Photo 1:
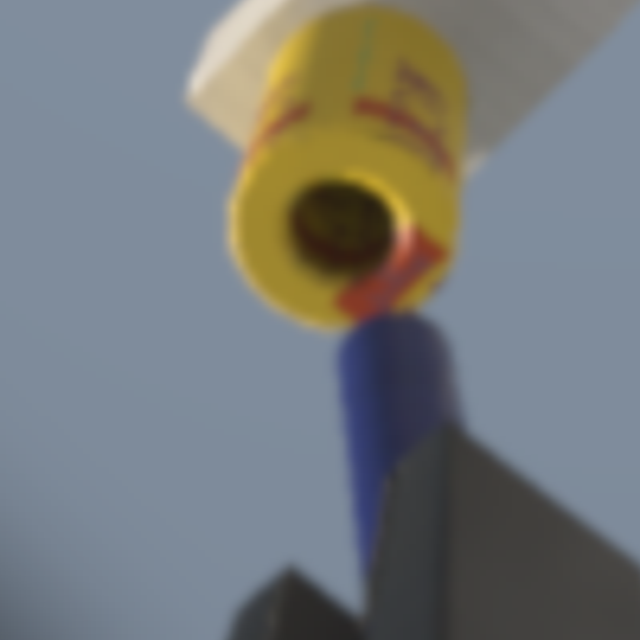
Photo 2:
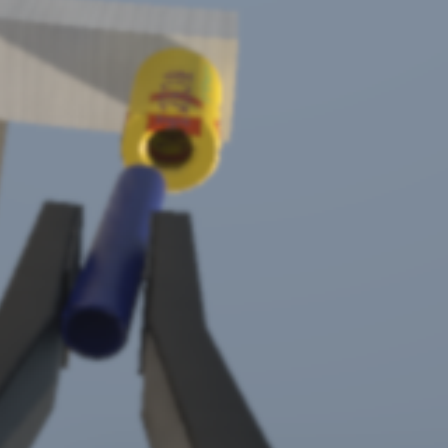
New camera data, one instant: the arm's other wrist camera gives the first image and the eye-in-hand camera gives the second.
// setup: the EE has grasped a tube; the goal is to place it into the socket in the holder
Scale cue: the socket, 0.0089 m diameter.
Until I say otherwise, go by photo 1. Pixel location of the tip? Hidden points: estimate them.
[394, 359]
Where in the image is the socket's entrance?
[343, 232]
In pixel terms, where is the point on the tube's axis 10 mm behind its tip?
[405, 433]
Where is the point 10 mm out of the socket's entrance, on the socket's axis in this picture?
[333, 284]
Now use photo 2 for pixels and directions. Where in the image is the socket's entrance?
[169, 150]
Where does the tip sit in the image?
[140, 186]
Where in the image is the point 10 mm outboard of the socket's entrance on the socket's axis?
[165, 174]
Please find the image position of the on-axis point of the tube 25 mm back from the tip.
[122, 244]
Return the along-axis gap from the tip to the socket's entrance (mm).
22.7 mm
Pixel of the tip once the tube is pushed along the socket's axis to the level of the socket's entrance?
[150, 130]
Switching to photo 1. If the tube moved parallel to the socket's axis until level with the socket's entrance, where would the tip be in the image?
[410, 233]
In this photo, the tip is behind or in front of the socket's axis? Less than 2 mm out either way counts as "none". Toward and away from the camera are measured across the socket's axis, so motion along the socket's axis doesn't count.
none
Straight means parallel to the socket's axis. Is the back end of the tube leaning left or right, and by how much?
Right, 8°
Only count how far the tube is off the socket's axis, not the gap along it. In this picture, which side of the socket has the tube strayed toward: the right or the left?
It has strayed toward the right.
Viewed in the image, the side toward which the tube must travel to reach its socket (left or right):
Left
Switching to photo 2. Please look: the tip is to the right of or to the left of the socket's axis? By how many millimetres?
left, 3.8 mm
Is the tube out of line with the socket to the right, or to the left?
left
